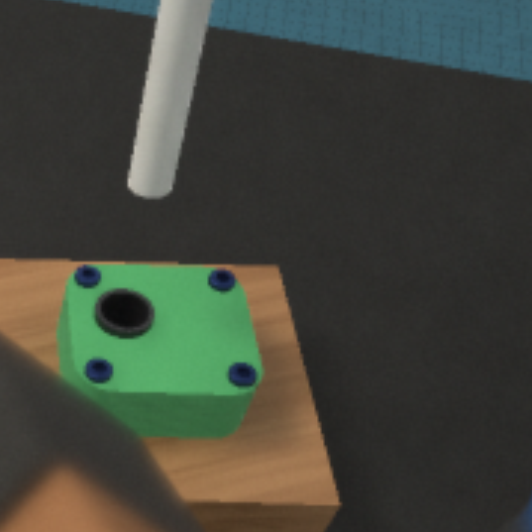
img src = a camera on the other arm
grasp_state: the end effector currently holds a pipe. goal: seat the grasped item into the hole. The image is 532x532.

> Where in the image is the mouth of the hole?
(124, 309)
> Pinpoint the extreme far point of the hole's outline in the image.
(129, 293)
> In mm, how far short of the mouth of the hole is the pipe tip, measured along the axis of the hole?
36.1 mm
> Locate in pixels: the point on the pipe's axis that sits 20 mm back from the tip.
(165, 105)
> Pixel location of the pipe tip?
(149, 185)
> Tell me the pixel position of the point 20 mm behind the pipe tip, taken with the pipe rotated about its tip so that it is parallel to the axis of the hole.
(169, 111)
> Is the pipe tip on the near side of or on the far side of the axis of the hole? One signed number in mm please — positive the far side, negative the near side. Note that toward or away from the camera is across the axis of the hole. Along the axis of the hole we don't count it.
4.1
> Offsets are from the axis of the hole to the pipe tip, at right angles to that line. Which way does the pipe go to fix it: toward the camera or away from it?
Toward the camera, 4.1 mm.
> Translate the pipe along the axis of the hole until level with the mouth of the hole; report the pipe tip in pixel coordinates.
(119, 296)
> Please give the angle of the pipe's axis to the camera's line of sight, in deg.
56
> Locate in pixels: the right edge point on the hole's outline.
(149, 315)
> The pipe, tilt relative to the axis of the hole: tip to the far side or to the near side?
near side
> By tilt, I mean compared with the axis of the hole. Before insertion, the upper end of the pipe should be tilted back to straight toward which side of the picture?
Right
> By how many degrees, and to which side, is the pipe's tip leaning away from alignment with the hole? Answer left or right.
3 degrees, right
